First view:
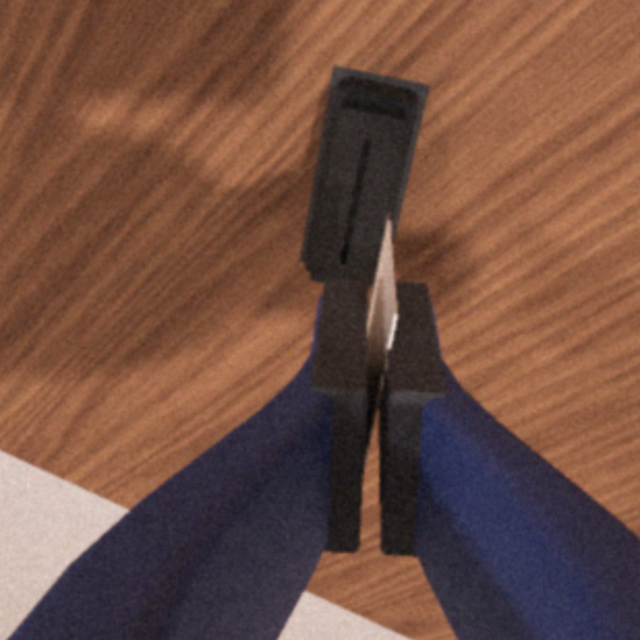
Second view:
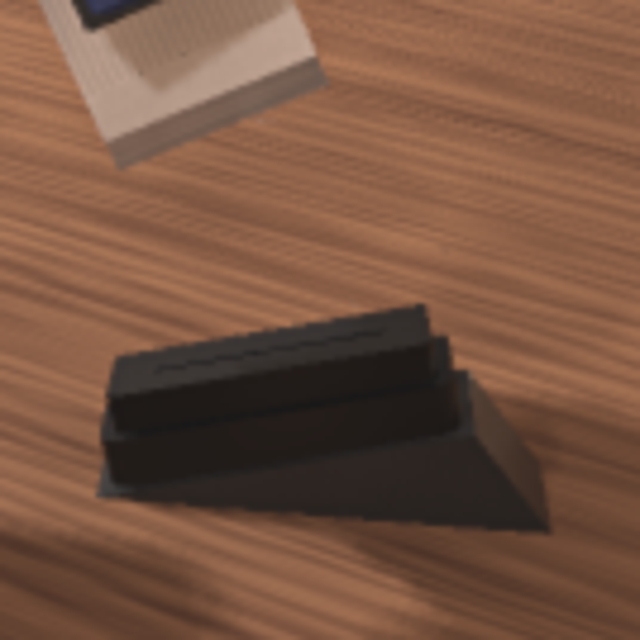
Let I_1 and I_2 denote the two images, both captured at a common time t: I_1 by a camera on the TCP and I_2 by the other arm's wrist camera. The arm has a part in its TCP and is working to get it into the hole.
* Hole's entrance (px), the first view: (354, 204)
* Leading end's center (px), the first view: (373, 290)
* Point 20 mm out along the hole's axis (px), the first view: (341, 260)
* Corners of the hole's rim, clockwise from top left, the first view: (364, 140), (370, 141), (345, 264), (339, 263)
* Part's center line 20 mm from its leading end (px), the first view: (373, 347)
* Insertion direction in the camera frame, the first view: [0.12, -0.42, 0.90]
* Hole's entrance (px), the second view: (267, 349)
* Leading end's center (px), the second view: (223, 127)
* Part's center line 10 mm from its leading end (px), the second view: (189, 53)
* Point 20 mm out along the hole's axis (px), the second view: (234, 198)
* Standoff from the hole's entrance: 27 mm
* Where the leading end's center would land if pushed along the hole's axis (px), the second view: (267, 329)
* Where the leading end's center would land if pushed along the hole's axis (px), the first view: (386, 210)
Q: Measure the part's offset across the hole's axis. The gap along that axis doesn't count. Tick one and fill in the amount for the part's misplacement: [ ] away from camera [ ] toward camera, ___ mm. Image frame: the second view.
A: Away from camera, 6 mm
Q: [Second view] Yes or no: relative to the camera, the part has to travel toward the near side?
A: Yes
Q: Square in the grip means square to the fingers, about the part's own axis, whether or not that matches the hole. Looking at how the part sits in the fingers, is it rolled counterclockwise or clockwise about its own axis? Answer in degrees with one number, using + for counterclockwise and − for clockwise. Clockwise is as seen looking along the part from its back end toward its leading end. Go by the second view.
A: -8
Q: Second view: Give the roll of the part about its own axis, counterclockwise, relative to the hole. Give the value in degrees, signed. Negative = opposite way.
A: 1
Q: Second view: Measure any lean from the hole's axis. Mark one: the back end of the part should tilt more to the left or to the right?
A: right
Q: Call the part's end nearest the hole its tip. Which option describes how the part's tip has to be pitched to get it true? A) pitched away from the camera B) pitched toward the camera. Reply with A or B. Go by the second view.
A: A
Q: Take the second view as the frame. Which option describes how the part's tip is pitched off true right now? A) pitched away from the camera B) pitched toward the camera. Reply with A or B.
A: B
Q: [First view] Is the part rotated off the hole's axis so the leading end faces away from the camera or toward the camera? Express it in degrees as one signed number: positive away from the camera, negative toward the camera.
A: 12
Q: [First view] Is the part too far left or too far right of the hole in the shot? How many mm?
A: Right, 6 mm
